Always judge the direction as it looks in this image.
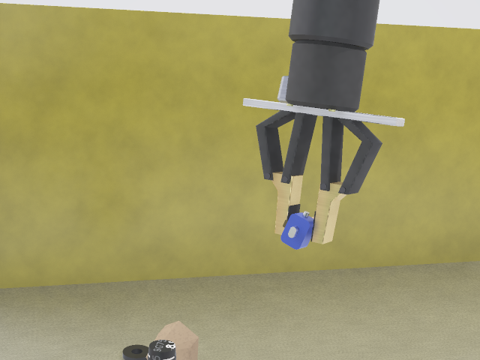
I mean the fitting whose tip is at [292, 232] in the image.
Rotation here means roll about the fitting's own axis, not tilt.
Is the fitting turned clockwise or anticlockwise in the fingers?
Clockwise
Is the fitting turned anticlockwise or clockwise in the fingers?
Clockwise
